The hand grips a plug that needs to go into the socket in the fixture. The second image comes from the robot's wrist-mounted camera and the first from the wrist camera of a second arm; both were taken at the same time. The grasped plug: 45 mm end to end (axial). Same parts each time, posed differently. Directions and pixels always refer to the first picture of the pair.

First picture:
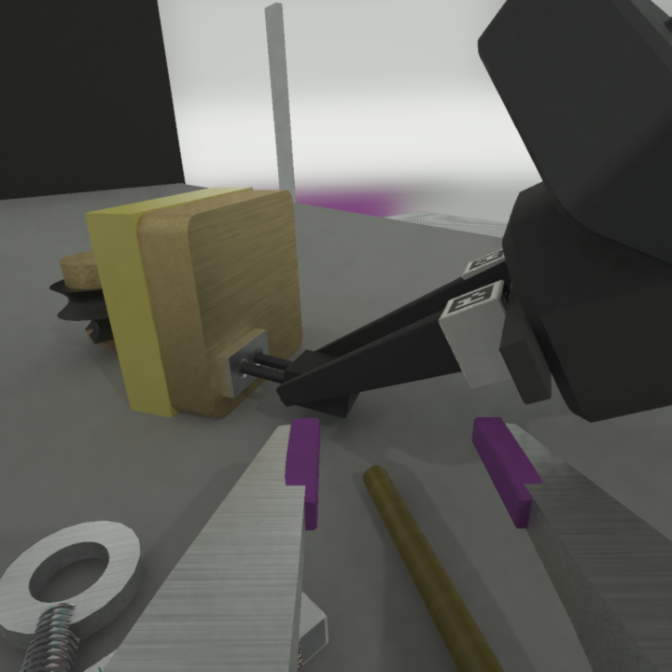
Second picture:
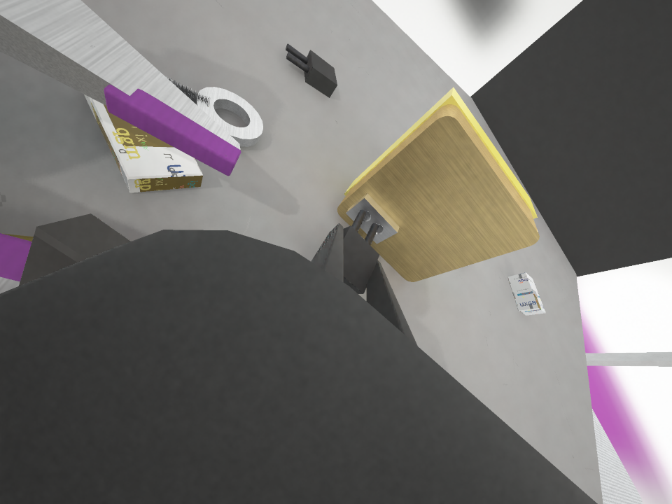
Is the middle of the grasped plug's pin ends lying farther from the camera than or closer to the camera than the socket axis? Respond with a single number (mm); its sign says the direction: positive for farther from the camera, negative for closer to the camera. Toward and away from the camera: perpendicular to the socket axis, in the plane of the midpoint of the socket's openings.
-3

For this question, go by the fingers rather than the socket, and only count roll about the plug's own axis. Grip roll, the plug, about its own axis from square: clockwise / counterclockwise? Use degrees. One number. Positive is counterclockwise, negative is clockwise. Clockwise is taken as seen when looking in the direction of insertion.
-7.7

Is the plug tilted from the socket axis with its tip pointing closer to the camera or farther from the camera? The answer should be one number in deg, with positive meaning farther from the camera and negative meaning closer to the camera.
-9.2

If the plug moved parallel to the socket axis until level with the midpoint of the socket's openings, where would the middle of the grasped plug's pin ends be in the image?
(247, 361)

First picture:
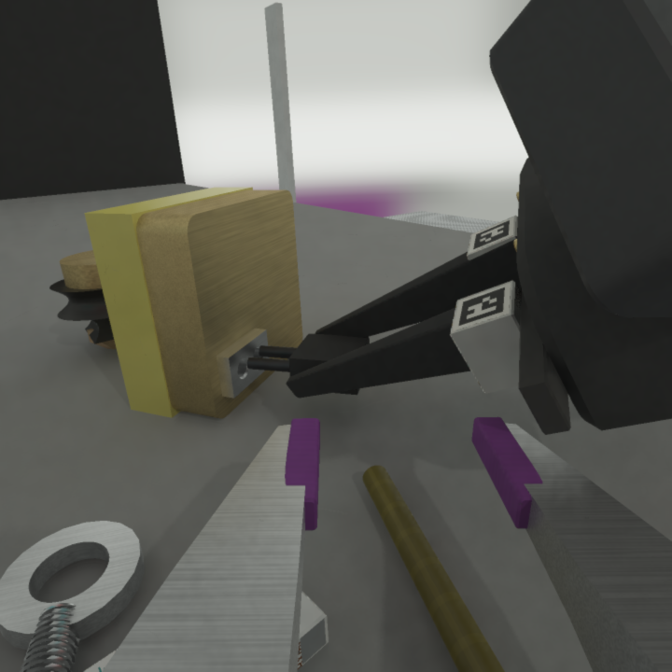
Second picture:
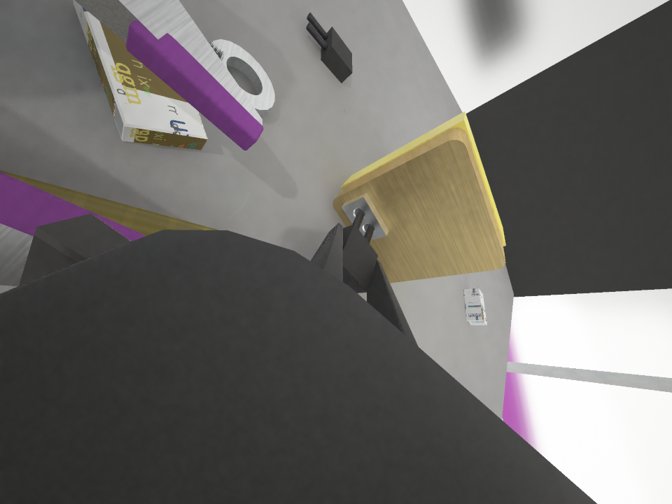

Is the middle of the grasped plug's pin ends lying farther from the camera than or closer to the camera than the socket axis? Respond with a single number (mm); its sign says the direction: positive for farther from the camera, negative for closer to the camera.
-2

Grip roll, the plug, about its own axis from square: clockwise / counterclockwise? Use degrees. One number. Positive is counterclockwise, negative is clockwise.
-14.2

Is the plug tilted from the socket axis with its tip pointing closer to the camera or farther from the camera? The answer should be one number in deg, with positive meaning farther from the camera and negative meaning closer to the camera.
-6.5

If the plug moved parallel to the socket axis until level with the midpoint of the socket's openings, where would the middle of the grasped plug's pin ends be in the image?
(249, 356)
